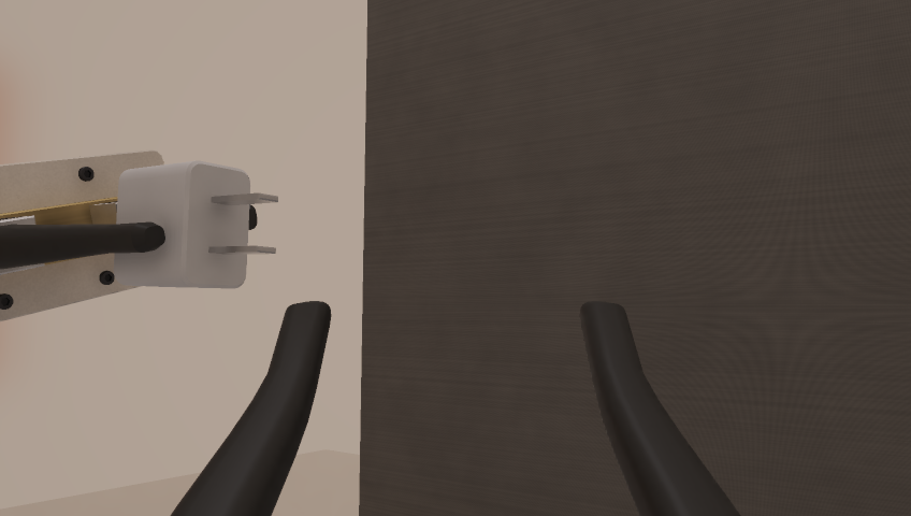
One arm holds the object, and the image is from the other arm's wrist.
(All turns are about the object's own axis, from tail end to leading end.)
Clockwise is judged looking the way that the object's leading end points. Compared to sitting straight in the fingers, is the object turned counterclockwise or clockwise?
Counterclockwise
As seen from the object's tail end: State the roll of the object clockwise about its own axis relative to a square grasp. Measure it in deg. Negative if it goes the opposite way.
-15
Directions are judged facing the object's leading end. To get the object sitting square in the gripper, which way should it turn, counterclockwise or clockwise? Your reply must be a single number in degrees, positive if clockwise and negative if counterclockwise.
-15
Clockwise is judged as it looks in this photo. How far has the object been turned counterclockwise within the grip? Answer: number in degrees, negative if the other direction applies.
-15
